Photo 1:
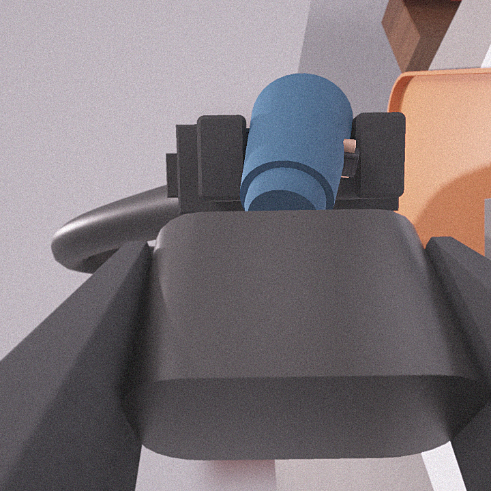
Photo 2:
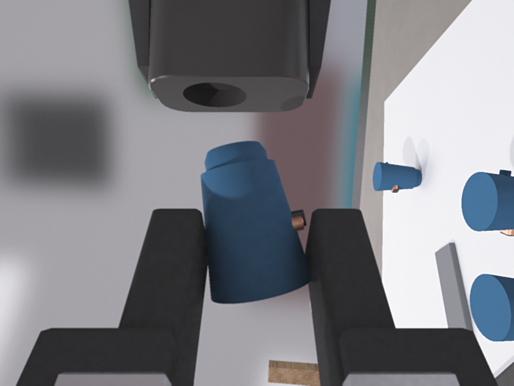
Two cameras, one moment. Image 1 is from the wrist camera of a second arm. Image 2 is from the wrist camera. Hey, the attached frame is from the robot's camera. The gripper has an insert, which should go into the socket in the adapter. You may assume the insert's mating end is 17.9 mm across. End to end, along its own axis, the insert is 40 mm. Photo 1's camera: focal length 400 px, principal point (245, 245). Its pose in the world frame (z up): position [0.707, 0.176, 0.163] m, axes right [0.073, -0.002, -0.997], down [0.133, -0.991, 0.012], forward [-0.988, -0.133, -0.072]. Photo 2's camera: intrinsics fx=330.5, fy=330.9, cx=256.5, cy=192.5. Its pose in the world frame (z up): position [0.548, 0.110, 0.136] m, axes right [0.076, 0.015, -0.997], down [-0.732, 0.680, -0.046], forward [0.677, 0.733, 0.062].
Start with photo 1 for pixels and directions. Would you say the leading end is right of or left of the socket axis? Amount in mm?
5.5 mm right
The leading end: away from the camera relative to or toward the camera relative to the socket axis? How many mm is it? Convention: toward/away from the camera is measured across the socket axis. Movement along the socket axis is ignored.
2.1 mm away
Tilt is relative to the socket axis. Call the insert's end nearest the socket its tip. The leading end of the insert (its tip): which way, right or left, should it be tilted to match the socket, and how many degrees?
Right, 12°
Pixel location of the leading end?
(282, 217)
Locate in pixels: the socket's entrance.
(258, 269)
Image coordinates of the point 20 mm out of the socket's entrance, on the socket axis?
(255, 201)
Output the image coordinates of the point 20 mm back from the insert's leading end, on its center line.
(293, 164)
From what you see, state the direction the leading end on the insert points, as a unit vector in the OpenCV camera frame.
[-0.19, 0.72, -0.67]
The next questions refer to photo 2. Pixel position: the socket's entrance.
(215, 96)
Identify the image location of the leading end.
(233, 148)
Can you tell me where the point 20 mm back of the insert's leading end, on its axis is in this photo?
(247, 217)
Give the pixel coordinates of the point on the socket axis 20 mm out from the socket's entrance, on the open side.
(214, 162)
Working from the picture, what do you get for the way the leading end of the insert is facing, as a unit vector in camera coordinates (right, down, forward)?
[-0.20, -0.98, 0.06]
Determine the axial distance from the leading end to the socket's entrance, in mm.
16.2
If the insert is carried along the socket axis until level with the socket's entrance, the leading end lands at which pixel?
(234, 93)
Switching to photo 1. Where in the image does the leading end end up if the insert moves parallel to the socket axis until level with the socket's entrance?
(288, 274)
